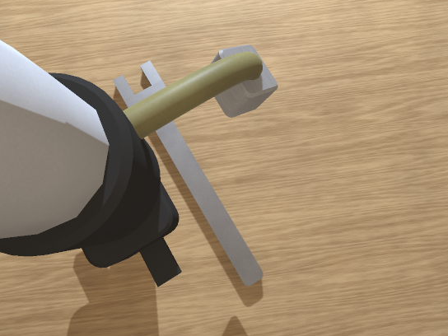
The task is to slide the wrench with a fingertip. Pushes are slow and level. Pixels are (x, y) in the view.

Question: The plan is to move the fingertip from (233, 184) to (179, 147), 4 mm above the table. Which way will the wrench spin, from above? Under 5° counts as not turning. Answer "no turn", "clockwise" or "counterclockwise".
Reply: no turn
